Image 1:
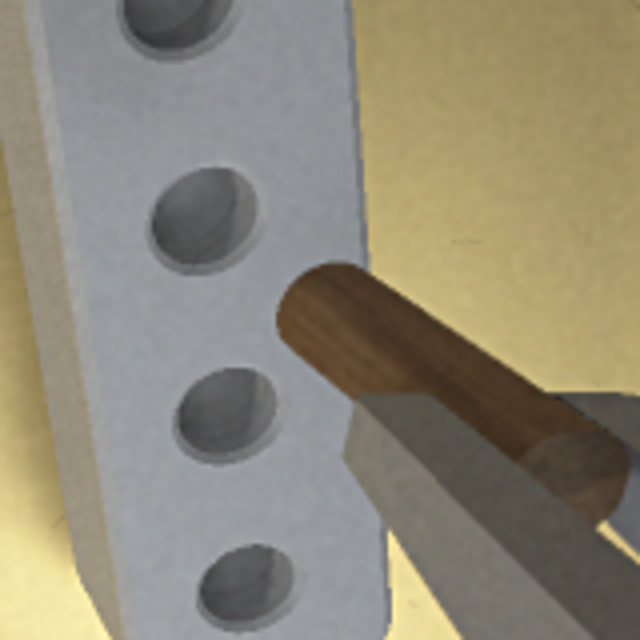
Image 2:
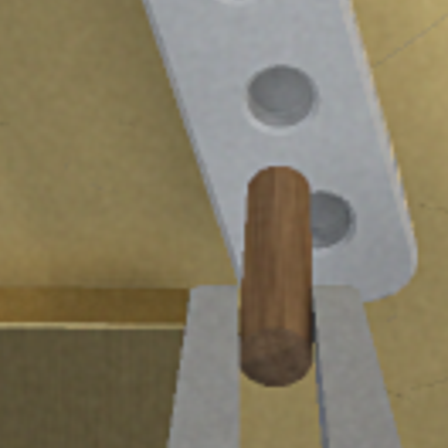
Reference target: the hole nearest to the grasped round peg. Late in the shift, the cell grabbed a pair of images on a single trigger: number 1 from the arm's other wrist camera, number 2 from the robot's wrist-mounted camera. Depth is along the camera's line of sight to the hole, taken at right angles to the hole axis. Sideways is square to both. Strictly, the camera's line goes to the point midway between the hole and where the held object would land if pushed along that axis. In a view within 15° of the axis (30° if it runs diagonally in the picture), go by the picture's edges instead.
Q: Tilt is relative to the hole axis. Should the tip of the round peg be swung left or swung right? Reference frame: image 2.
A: It should be swung left.

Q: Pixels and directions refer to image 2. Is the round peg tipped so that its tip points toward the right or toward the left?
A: Its tip points toward the right.

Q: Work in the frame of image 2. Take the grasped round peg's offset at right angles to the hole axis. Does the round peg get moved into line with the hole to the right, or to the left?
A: right

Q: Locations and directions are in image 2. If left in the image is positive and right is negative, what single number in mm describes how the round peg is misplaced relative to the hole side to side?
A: +1.0 mm

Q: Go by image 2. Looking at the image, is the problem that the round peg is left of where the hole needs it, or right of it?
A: It's left of it.

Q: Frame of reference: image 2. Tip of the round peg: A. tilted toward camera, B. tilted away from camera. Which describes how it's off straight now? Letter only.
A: A

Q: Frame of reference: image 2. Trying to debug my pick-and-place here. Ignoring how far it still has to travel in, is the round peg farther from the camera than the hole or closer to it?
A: Farther
